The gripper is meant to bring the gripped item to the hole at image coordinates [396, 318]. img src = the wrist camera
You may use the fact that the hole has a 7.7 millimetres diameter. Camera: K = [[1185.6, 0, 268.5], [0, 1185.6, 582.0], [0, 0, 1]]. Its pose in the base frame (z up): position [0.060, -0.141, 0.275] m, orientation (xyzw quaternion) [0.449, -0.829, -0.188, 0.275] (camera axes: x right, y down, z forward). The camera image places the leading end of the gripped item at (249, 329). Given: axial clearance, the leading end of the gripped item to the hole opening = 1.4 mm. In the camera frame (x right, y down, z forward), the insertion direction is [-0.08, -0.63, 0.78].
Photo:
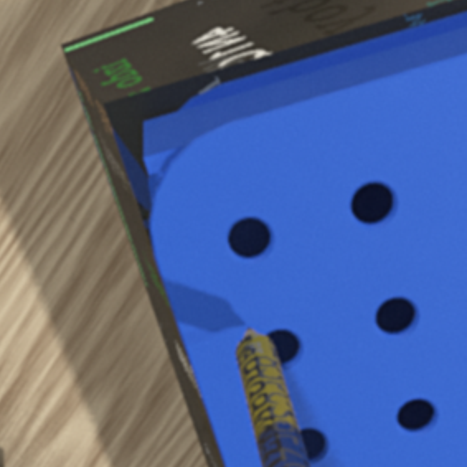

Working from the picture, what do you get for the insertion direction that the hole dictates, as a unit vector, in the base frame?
[-0.05, -0.21, -0.98]

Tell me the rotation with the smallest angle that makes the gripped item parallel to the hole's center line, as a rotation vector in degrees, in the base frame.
[-3, 0, 0]

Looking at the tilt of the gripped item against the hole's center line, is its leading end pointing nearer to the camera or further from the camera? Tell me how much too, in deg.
0°

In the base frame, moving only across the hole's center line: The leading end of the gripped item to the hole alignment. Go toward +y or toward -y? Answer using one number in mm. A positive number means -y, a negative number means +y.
24.1

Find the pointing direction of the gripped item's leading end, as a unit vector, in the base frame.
[-0.04, -0.16, -0.99]

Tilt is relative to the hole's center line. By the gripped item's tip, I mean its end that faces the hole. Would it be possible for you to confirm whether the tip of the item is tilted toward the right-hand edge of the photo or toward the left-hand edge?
It is tilted toward the left-hand edge.

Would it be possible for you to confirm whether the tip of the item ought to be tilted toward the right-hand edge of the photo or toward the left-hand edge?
It ought to be tilted toward the right-hand edge.

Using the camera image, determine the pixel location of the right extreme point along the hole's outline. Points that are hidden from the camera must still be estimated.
(415, 312)

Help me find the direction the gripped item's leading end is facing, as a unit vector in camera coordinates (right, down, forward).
[-0.13, -0.61, 0.78]

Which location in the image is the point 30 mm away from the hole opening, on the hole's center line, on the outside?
(426, 399)

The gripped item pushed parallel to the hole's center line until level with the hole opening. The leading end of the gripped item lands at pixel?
(248, 325)

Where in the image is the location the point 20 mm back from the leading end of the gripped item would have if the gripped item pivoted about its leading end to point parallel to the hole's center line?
(257, 382)
